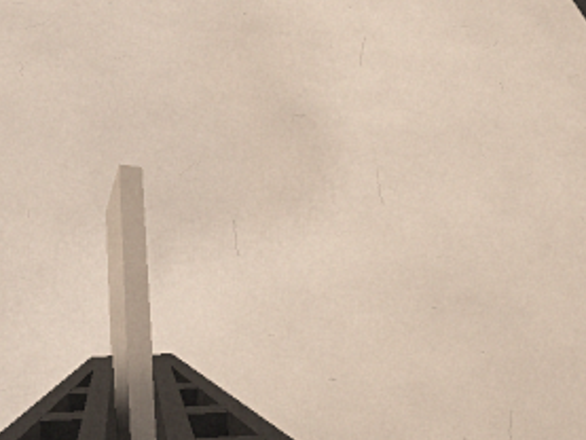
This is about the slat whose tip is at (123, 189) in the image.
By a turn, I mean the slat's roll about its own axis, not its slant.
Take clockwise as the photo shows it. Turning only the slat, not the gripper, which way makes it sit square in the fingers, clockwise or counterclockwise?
counterclockwise
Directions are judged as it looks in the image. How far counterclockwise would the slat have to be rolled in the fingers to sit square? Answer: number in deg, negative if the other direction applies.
11.9
